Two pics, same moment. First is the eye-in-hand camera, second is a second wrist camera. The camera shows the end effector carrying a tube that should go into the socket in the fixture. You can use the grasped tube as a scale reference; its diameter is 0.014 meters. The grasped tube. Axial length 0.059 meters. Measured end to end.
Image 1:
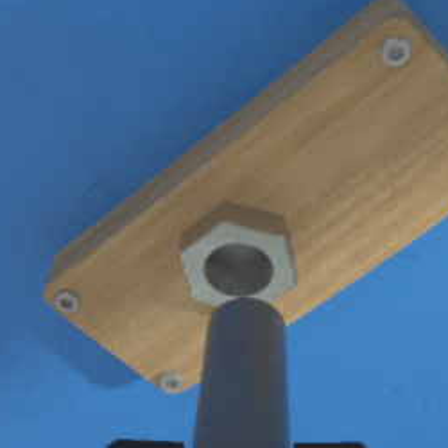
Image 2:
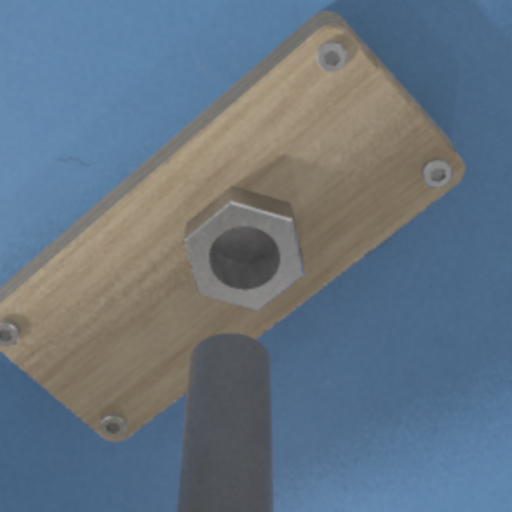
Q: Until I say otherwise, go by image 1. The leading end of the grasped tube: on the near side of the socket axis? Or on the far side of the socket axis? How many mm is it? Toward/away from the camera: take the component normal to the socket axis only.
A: 5.9 mm to the near side
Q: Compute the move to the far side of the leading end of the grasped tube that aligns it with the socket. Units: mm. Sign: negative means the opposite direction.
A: 5.9
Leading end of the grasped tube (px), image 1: (246, 331)
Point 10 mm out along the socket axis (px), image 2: (244, 285)
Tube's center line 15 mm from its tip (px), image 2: (227, 438)
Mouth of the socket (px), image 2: (244, 258)
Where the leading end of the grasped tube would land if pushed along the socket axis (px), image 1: (249, 248)
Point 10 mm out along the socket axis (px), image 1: (236, 302)
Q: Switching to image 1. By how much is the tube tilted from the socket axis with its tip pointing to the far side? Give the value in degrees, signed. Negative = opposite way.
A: 12
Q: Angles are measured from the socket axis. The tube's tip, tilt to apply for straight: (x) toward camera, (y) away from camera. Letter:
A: x
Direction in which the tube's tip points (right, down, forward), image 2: [0.00, -0.50, 0.86]
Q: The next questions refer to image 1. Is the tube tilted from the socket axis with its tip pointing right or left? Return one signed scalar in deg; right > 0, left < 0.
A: 1
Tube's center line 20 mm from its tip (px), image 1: (243, 394)
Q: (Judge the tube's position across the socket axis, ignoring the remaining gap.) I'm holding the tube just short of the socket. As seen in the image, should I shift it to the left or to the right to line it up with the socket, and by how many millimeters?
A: To the left, 2.0 mm
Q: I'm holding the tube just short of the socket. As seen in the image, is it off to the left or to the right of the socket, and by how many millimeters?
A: To the right, 2.0 mm
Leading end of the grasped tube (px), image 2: (230, 362)
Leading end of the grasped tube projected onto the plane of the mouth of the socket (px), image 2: (233, 284)
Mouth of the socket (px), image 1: (238, 270)
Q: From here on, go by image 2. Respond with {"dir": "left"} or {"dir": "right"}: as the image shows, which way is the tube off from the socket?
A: {"dir": "left"}
